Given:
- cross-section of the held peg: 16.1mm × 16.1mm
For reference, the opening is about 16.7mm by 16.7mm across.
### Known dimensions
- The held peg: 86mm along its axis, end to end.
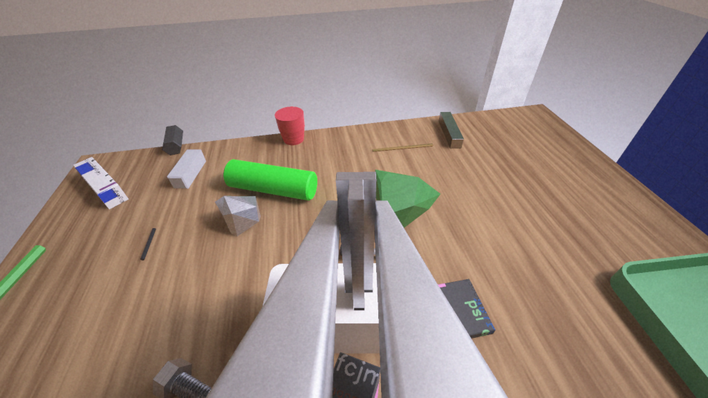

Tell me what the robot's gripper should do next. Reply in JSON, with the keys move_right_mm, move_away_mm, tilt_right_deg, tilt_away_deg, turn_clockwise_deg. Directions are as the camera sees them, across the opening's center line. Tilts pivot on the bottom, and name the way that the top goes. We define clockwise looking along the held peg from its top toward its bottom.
{"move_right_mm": 0.0, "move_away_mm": -0.1, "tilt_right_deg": 0, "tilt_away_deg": 0, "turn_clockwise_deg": 0}
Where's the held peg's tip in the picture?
(358, 295)
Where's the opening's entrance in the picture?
(358, 297)
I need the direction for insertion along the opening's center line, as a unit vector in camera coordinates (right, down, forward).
[0.02, 0.72, 0.70]
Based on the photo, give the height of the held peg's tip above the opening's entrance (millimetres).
2.1
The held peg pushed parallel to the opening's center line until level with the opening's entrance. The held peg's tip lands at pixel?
(358, 296)
